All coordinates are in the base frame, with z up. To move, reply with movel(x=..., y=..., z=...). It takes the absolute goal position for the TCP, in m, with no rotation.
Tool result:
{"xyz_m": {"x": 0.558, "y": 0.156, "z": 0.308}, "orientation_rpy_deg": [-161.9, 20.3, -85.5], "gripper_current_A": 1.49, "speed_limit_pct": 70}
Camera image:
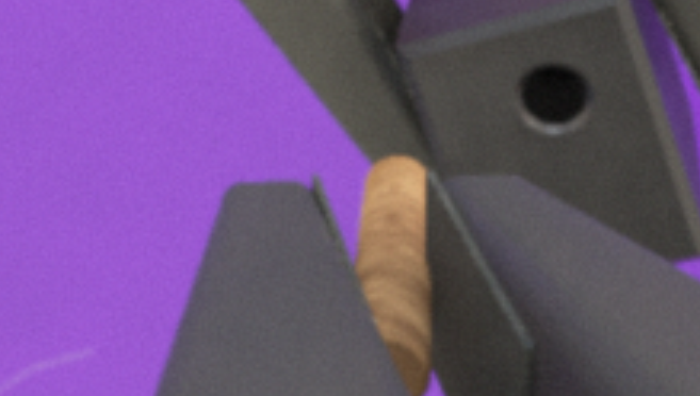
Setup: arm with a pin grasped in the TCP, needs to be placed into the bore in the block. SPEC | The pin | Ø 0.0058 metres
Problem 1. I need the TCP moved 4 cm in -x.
movel(x=0.518, y=0.156, z=0.308)
